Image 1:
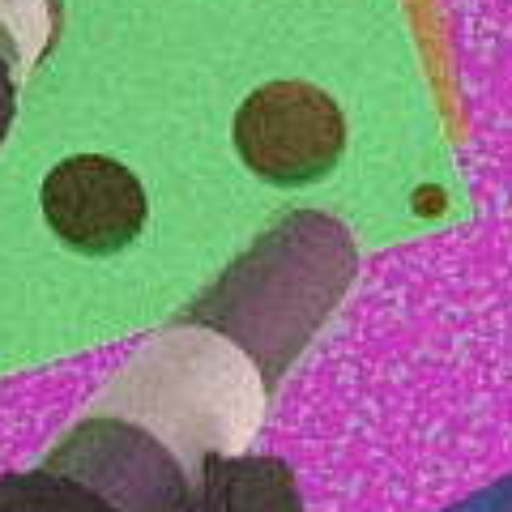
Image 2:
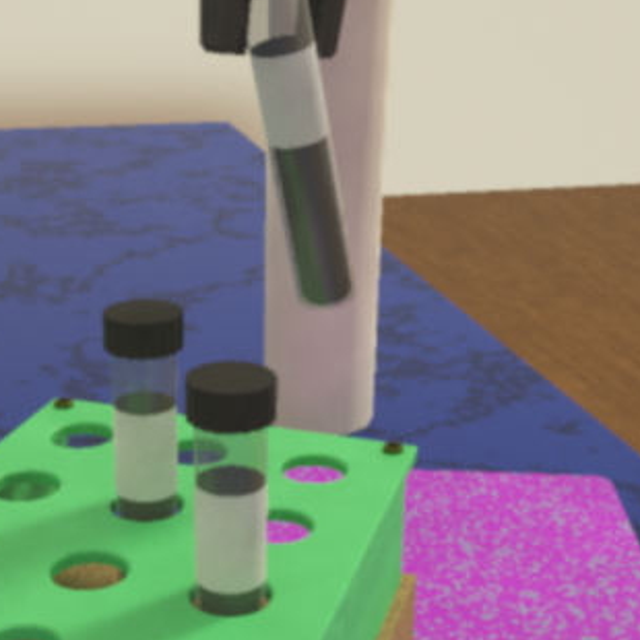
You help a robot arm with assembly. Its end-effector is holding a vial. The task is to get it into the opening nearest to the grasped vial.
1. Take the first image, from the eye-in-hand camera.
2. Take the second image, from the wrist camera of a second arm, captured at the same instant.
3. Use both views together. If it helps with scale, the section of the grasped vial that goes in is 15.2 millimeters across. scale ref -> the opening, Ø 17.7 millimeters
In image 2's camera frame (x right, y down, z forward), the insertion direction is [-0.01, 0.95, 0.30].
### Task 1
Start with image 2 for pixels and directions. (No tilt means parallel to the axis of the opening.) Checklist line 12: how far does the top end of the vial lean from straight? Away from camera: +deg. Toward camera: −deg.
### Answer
-11.4°

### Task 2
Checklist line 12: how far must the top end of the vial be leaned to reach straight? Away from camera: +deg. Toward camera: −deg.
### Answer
11.4°

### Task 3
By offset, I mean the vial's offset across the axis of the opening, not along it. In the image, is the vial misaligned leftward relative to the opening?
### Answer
No

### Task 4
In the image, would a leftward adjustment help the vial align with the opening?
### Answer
Yes

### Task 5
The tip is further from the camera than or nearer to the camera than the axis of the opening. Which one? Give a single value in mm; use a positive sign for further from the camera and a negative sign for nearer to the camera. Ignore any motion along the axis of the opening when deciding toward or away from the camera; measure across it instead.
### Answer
4

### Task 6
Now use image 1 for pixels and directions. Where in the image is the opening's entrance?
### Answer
(287, 135)

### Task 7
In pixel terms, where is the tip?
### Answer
(313, 251)

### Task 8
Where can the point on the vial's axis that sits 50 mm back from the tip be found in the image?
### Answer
(177, 414)

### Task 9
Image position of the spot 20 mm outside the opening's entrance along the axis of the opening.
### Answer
(283, 180)

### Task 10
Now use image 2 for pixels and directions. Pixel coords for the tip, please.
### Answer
(328, 296)

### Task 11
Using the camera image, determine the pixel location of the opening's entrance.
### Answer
(313, 467)

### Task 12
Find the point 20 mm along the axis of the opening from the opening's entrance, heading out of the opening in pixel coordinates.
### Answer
(315, 397)

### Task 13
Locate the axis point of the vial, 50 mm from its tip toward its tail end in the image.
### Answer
(294, 114)

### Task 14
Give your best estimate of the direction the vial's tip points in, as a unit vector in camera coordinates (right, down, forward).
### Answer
[0.18, 0.87, 0.47]

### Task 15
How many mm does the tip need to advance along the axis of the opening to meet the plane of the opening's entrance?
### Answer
46 mm

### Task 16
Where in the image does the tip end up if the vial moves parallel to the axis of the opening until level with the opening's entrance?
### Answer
(323, 461)

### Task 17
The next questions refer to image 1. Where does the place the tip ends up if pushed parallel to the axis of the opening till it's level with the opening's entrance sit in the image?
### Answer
(317, 135)
